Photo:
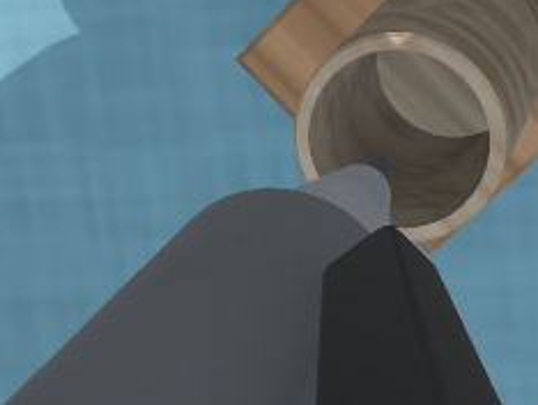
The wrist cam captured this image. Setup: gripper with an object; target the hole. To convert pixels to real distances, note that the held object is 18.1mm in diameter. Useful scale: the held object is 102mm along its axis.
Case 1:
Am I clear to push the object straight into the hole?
Yes. It's lined up and straight, so push it straight in.
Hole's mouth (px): [398, 140]
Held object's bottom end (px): [381, 164]
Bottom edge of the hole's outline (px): [396, 228]
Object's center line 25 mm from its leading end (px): [328, 238]
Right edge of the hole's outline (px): [489, 146]
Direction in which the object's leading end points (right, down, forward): [0.22, -0.30, 0.93]
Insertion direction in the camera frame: [0.24, -0.32, 0.92]
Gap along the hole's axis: 9.1 mm
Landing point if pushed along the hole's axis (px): [398, 140]
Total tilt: 2 deg
